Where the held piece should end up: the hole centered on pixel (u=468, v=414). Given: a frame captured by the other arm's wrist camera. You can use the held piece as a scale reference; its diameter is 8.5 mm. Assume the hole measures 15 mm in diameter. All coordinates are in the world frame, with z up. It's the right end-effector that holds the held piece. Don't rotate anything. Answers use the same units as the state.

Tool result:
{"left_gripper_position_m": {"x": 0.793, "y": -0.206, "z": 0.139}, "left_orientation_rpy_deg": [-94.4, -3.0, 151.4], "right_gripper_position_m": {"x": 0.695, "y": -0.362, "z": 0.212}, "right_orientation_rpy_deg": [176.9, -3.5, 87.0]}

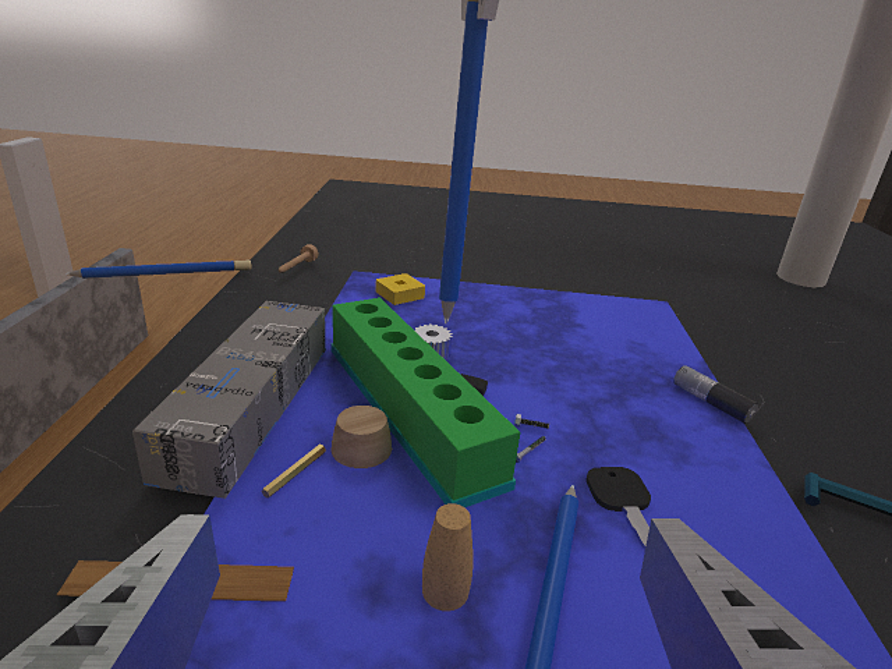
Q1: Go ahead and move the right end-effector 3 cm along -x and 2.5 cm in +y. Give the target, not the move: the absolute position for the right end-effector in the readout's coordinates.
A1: {"x": 0.665, "y": -0.337, "z": 0.212}
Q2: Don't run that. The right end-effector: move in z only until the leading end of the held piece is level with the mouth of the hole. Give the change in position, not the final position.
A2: {"x": 0.000, "y": 0.000, "z": -0.045}
